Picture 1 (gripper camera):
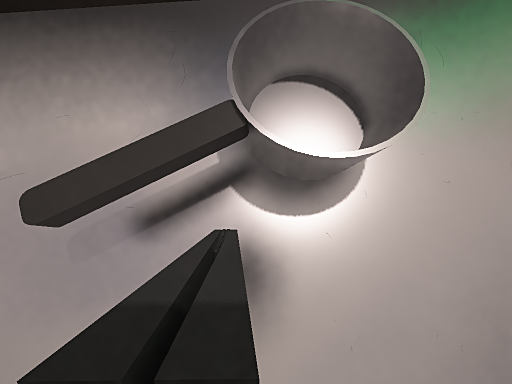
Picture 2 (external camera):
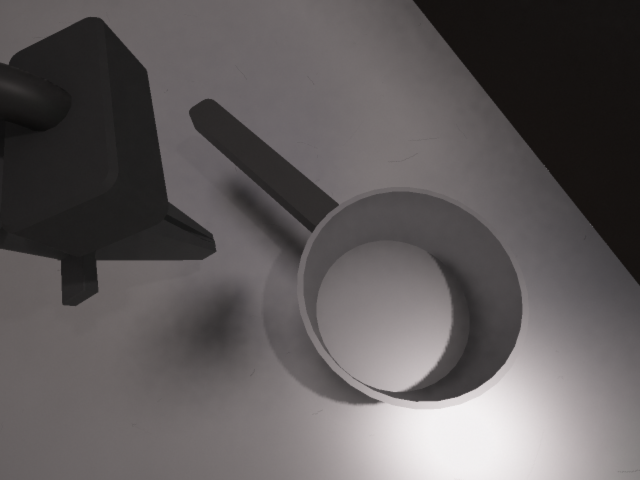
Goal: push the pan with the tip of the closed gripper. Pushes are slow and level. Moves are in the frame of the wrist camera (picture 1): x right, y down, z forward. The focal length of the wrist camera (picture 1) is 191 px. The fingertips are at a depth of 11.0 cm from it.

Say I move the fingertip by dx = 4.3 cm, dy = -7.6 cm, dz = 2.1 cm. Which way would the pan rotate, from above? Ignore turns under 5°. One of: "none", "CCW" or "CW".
none

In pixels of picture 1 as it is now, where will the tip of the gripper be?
(295, 120)

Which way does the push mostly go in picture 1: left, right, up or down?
up

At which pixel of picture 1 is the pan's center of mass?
(301, 110)
